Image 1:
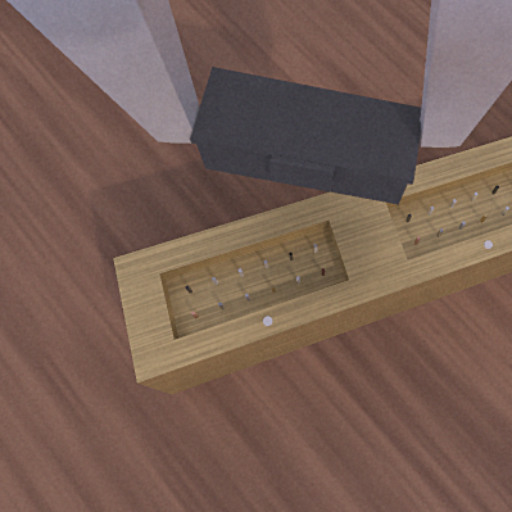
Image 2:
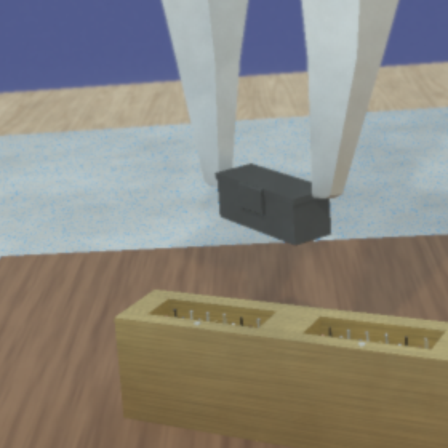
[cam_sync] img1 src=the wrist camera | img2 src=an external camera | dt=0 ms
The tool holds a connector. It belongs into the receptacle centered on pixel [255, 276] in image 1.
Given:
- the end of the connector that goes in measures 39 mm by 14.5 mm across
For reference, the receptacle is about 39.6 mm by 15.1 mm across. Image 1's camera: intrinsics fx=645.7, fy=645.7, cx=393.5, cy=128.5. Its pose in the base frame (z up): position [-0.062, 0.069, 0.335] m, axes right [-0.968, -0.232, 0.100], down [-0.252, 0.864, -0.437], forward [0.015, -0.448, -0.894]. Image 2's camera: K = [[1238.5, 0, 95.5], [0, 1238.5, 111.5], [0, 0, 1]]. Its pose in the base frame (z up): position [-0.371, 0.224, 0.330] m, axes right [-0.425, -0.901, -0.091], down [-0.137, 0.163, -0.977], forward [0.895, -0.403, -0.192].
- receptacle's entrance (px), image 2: x=211, y=312
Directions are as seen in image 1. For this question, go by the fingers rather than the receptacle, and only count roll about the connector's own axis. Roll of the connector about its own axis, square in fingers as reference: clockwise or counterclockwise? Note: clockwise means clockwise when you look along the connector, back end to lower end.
clockwise
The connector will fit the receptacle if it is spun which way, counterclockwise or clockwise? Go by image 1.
counterclockwise
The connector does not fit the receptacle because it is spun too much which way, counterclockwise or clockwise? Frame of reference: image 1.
clockwise
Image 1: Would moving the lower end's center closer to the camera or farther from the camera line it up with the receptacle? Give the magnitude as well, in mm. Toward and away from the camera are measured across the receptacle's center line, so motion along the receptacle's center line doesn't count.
16 mm closer
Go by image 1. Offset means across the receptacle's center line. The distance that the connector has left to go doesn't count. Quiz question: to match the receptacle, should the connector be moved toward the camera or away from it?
Toward it
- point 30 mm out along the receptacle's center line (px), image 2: x=204, y=223
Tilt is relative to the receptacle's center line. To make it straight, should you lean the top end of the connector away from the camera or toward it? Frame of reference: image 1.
away
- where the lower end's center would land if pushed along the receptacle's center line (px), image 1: x=311, y=198
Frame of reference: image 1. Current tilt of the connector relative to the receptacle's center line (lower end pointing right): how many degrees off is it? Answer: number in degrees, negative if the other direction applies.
-1
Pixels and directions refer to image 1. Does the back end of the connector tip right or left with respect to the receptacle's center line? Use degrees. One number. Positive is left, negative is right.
-1
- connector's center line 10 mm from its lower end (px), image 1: x=310, y=134
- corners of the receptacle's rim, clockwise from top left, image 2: x=146, y=314, x=168, y=298, x=277, y=311, x=258, y=328
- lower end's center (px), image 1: x=310, y=154
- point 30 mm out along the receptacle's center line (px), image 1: x=240, y=239
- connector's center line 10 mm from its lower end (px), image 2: x=272, y=196
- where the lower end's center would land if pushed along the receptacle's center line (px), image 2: x=278, y=303
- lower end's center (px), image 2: x=273, y=225
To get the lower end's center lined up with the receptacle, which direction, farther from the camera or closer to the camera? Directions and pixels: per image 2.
closer
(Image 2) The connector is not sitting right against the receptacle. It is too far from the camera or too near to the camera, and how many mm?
Too far from the camera, by 5 mm.
